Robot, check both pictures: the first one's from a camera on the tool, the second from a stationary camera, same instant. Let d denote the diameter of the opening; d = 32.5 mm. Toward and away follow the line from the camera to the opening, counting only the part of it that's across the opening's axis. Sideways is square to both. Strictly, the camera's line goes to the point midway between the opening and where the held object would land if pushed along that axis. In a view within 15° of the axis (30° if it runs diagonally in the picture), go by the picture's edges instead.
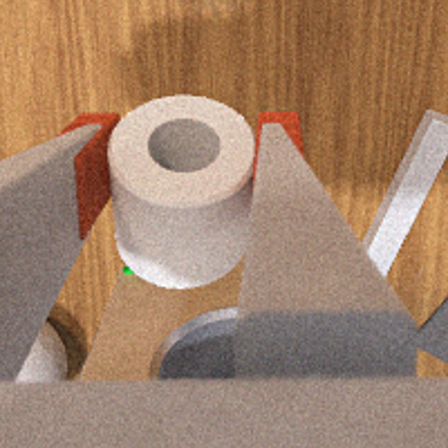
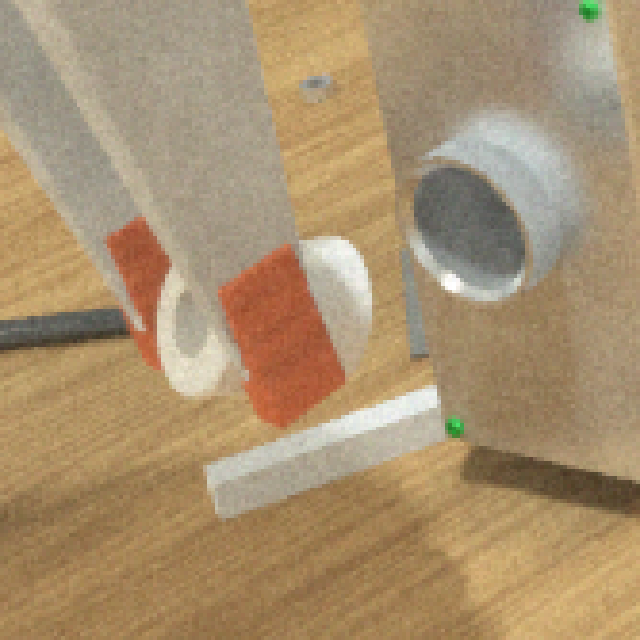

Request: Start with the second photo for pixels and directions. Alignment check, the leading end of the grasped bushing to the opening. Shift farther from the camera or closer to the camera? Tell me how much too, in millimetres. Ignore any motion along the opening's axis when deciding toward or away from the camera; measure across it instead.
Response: Closer, 0.7 mm
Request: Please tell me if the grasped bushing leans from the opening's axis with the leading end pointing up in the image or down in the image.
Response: Down
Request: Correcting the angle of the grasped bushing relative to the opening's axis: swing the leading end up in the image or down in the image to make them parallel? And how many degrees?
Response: Up, 30°
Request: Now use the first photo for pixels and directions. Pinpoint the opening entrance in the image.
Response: (215, 352)
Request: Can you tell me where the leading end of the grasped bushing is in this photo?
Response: (183, 230)
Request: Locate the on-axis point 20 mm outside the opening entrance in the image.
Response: (195, 290)
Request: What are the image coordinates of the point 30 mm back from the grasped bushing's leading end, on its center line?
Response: (184, 149)
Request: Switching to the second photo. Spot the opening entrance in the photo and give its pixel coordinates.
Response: (462, 232)
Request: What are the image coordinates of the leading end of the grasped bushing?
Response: (332, 311)
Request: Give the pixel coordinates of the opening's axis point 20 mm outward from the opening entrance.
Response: (402, 276)
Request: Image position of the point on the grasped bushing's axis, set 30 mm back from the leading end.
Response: (199, 320)
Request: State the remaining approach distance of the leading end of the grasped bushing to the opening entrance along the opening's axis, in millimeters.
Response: 38.9 mm
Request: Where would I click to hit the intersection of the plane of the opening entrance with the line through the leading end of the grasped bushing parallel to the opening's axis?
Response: (454, 224)
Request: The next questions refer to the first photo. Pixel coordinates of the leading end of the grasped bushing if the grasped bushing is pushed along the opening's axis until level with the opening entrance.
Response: (222, 355)
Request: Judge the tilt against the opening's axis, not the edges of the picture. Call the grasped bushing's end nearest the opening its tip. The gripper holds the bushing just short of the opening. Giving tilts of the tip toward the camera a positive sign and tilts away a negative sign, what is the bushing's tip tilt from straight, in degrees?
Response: -28°
